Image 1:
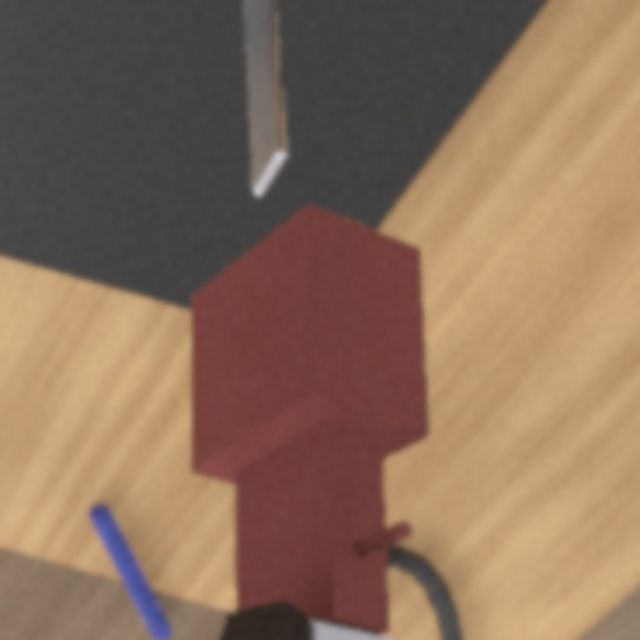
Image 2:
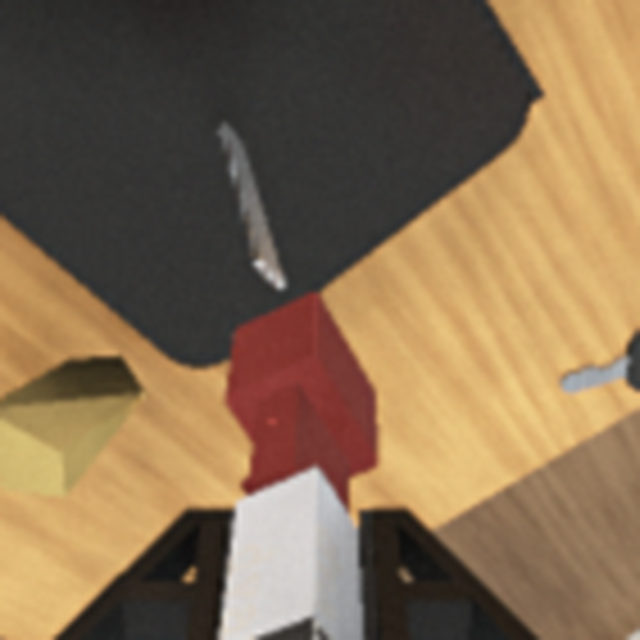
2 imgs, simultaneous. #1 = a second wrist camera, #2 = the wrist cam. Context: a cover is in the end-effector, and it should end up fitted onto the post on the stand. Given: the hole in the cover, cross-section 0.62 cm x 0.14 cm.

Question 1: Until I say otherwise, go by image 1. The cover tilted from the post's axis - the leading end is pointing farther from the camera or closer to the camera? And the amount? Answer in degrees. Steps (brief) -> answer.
Leading end at (302, 272)
30 mm back along its center line: (309, 586)
If it were straight, that would be at (322, 548)
The difference has a component of 44.3 px farther from the camera
At about 6.69 px/mm, that's 44.3 / 6.69 = 6.6 mm
Its back end leans asin(6.6 / 30) = 13° that way, so its leading end points closer to the camera
So: Closer, 13°
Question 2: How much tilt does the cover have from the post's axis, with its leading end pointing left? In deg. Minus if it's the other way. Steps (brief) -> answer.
Leading end at (302, 272)
30 mm back along its center line: (309, 586)
If it were straight, that would be at (322, 548)
The difference has a component of 15.8 px left
At about 12.5 px/mm, that's 15.8 / 12.5 = 1.3 mm
Its back end leans asin(1.3 / 30) = 2° that way, so its leading end points right
So: -2
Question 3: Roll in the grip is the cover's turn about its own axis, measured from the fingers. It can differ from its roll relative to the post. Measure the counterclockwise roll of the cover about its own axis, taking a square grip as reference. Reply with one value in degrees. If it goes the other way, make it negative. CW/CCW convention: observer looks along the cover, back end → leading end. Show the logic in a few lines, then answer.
Across its leading end, its midline runs from (244, 251) to (358, 293)
Square in the fingers, that would run from (273, 237) to (329, 305)
So it's rolled about 29° counterclockwise
So: +29
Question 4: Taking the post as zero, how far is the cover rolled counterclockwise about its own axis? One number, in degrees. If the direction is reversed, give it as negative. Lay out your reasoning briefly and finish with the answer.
Across its leading end, its midline runs from (244, 251) to (358, 293)
Matched to the post, that would run from (237, 257) to (365, 287)
So it's rolled about 10° clockwise
So: -10
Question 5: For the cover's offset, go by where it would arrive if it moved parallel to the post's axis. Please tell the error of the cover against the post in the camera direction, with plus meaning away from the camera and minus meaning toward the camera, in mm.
-3.5 mm
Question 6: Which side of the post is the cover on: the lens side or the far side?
the lens side
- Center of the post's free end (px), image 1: (270, 174)
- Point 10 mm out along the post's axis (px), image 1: (274, 248)
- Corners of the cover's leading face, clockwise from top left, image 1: (187, 296), (308, 201), (425, 247), (297, 333)
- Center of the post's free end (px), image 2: (270, 276)
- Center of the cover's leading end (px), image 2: (306, 362)
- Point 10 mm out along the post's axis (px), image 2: (281, 313)
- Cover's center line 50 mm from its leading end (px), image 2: (296, 608)
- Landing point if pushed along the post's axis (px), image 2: (287, 295)
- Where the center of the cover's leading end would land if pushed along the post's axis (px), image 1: (292, 143)
